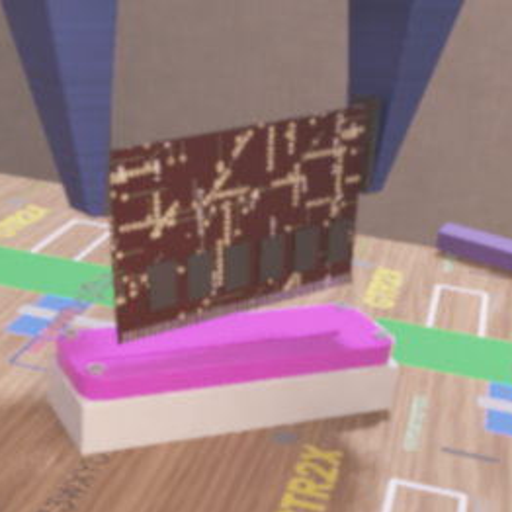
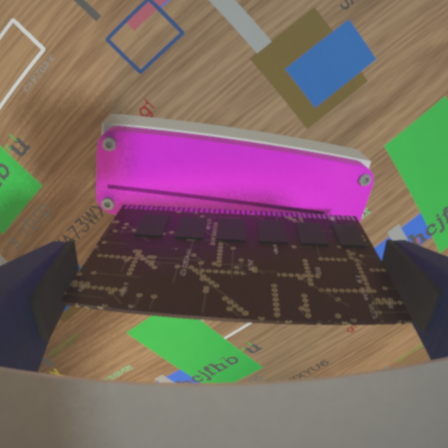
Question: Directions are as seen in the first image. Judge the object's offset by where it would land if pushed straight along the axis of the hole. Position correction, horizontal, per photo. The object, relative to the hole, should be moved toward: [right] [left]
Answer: Left

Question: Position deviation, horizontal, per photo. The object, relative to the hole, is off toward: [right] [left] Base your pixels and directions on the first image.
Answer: Right

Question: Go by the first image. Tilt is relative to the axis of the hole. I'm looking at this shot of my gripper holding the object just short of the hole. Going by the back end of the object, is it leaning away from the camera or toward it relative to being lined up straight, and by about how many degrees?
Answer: Toward the camera, 2.0°

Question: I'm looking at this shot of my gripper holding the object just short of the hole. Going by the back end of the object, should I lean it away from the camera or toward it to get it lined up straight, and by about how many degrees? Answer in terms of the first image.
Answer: Away from the camera, 2.0°

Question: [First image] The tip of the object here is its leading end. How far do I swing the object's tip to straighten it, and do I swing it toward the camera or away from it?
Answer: 2.0°, toward the camera

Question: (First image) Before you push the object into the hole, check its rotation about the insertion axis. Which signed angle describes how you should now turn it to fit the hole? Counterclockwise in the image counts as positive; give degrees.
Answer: -7.4°

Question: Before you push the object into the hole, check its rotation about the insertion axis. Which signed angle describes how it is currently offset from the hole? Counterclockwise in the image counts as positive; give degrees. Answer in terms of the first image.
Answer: +7.4°

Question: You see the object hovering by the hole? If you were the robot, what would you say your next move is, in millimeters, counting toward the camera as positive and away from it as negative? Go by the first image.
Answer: +5 mm

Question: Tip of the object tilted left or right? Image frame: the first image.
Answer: Right

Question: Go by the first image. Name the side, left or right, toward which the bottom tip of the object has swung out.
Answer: right
